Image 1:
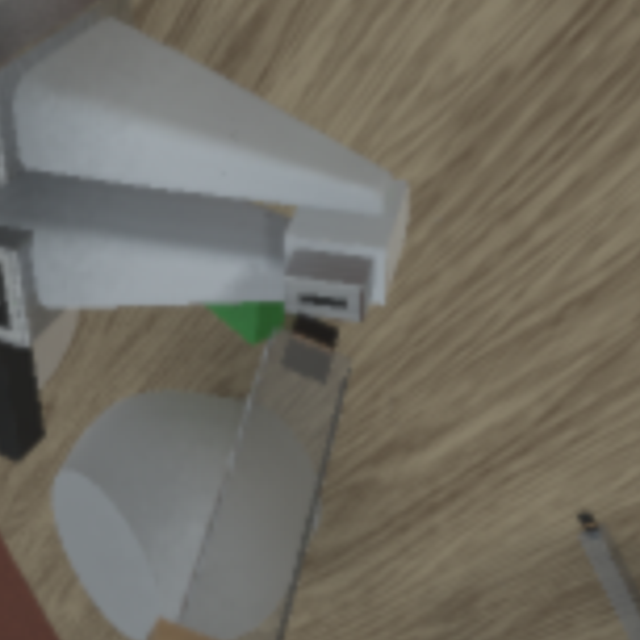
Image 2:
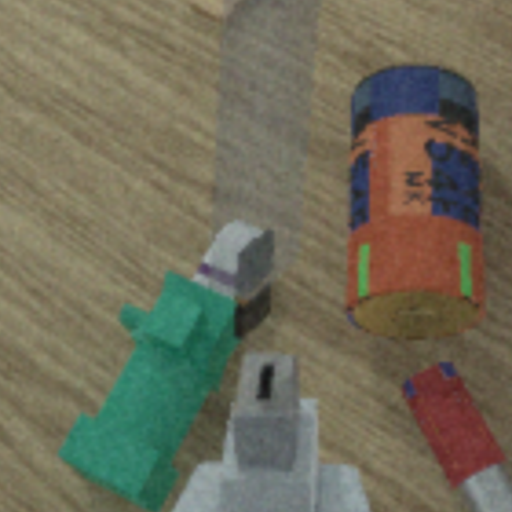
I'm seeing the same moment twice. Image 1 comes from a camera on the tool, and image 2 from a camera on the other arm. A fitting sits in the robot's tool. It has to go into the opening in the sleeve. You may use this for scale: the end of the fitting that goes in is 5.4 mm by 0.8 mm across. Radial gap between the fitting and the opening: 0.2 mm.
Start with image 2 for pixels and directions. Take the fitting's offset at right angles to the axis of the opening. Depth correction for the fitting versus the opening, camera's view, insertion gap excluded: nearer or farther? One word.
nearer

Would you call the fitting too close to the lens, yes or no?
No

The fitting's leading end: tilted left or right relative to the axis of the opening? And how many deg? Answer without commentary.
left, 6°

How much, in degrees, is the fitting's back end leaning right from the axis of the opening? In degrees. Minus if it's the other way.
6

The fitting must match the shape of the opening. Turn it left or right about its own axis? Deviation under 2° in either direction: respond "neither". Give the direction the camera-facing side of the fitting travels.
right

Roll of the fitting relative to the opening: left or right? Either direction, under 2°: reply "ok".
left
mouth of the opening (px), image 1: [322, 301]
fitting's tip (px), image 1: [318, 321]
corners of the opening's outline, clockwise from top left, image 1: [299, 293], [346, 299], [346, 308], [299, 302]
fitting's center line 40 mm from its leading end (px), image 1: [239, 596]
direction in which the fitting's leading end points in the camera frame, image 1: [0.20, -0.61, 0.77]
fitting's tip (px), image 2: [251, 326]
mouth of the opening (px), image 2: [266, 381]
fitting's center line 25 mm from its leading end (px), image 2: [268, 65]
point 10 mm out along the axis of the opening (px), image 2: [260, 290]
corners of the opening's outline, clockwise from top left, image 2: [261, 363], [275, 363], [270, 400], [256, 400]
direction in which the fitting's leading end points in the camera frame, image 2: [-0.10, 0.93, 0.34]
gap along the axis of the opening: 5.7 mm
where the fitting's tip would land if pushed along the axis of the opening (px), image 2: [255, 377]
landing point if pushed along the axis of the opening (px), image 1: [328, 294]
